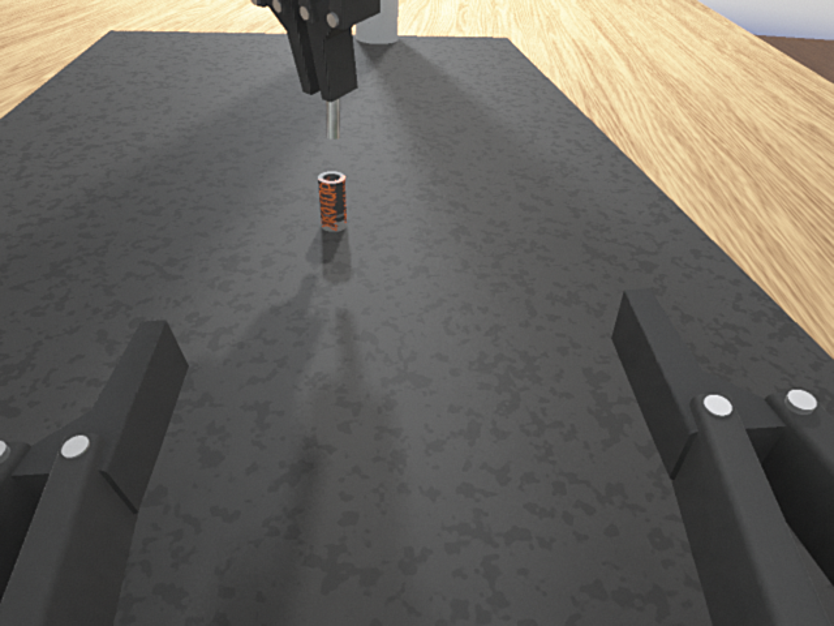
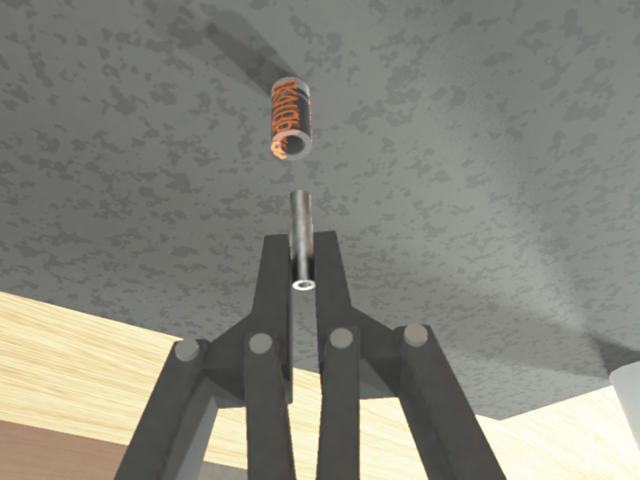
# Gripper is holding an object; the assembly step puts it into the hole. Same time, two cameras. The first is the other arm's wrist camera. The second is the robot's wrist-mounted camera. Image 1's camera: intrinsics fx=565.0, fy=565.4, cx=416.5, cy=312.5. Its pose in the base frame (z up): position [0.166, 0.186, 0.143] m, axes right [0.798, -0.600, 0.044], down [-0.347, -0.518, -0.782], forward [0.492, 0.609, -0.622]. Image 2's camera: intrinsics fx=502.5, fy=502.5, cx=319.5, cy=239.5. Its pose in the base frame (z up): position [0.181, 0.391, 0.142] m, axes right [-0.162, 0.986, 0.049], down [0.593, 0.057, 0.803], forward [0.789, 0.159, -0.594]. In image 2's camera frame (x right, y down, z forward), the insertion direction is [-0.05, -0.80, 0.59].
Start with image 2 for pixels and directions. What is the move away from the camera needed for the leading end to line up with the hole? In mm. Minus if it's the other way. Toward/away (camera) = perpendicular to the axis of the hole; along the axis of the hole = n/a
-3.3
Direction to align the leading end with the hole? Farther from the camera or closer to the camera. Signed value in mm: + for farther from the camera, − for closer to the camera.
-3.3
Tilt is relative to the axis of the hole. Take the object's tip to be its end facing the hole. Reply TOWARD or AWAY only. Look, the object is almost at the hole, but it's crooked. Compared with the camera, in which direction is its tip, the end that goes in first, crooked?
TOWARD
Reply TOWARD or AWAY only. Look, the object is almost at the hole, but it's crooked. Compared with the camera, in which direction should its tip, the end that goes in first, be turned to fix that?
AWAY
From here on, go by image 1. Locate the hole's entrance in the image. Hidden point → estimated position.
[331, 177]
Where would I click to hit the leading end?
[332, 137]
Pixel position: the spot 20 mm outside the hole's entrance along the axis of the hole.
[329, 135]
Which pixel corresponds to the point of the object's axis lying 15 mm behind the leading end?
[333, 103]
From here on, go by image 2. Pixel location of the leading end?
[299, 196]
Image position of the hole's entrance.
[291, 145]
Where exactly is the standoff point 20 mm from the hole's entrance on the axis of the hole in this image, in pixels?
[292, 193]
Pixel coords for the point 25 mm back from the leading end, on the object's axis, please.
[303, 272]
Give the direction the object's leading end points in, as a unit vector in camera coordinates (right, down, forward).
[-0.06, -0.86, 0.50]
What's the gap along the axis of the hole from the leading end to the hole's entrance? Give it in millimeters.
18.0 mm
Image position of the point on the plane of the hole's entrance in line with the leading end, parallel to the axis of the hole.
[298, 153]
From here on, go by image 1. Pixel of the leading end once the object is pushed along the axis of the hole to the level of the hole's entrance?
[334, 173]
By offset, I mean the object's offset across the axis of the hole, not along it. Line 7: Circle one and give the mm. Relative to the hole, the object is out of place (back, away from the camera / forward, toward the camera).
Back, away from the camera, 3.5 mm
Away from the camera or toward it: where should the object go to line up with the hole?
Toward it
